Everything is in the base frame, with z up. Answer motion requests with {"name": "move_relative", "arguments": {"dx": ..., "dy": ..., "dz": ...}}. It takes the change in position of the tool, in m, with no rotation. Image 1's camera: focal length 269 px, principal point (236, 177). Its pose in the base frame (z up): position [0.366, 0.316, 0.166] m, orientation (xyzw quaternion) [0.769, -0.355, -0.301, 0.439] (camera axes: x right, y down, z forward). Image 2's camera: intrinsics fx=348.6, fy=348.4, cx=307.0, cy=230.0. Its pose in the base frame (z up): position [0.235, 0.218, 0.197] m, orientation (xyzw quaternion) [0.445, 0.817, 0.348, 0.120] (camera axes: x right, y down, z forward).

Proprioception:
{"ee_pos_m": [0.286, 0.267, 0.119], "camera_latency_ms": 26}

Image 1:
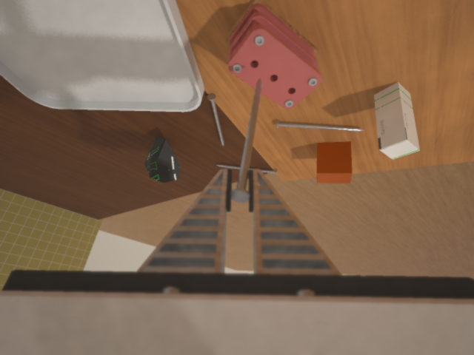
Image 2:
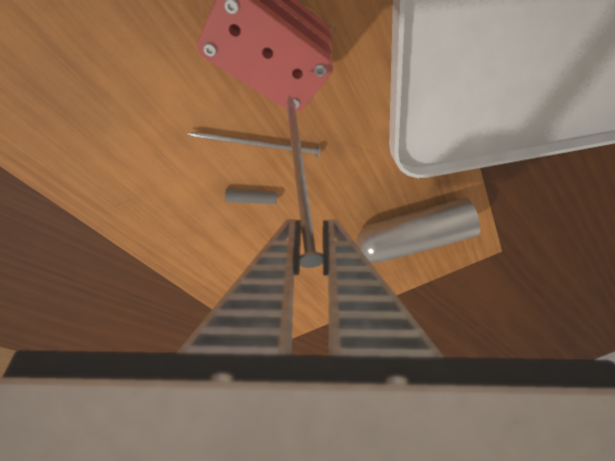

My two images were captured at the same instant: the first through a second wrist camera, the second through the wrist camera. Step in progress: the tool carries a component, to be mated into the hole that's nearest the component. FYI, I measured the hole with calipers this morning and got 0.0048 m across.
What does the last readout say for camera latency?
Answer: 26 ms
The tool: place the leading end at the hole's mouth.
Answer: {"name": "move_relative", "arguments": {"dx": -0.006, "dy": 0.002, "dz": -0.014}}
